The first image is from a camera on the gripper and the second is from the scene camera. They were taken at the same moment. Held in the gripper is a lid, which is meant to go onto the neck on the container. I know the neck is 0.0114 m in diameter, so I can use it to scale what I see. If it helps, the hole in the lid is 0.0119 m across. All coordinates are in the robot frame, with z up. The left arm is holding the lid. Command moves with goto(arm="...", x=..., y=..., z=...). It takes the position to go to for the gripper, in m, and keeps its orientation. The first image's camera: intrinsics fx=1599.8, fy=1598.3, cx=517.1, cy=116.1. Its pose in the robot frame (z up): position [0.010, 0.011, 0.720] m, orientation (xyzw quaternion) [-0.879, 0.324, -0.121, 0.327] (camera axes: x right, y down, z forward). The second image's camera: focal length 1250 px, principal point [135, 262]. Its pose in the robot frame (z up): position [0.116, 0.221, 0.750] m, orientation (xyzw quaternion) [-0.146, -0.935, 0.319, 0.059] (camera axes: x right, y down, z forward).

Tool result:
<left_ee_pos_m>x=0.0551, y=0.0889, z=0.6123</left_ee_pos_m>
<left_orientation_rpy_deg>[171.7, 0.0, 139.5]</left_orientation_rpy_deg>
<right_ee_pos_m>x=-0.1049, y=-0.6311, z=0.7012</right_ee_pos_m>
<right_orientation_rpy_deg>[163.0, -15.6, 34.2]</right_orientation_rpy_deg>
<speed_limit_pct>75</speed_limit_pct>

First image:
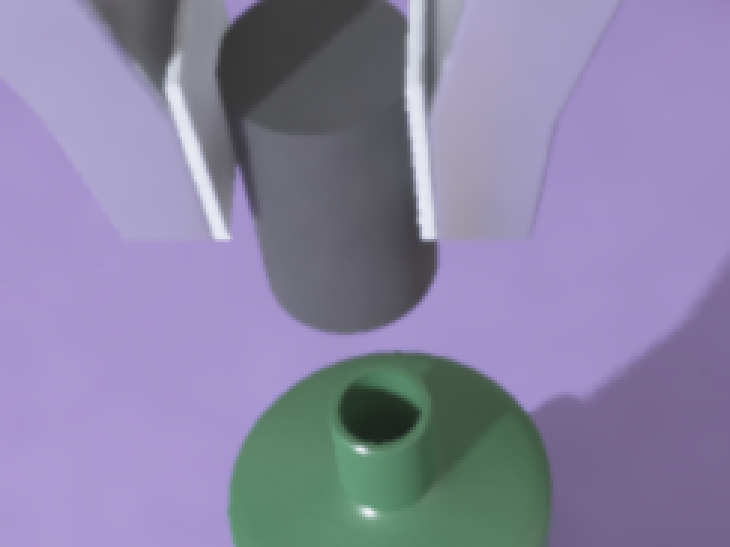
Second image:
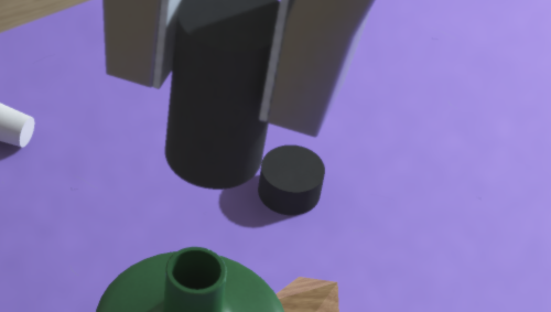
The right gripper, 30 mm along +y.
goto(arm="right", x=-0.1049, y=-0.6011, z=0.7012)

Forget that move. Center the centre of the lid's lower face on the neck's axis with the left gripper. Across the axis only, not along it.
goto(arm="left", x=0.0567, y=0.0899, z=0.6123)

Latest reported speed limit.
75%
